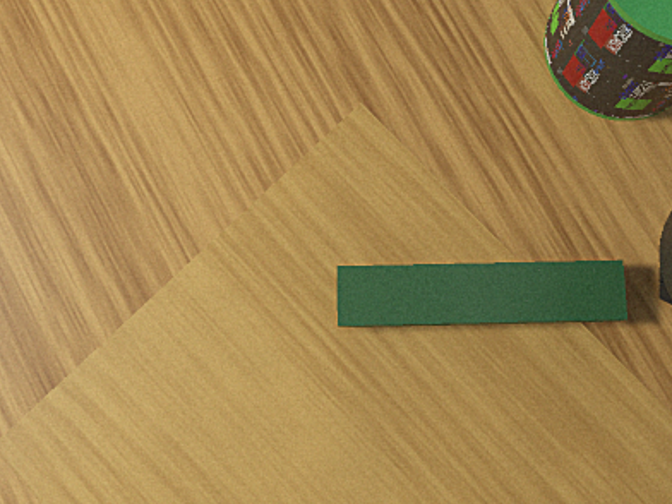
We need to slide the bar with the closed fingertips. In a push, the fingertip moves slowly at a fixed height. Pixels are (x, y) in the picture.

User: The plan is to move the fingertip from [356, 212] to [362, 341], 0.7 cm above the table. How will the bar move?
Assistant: It slides, and turns counterclockwise by about 25° (seen from above).
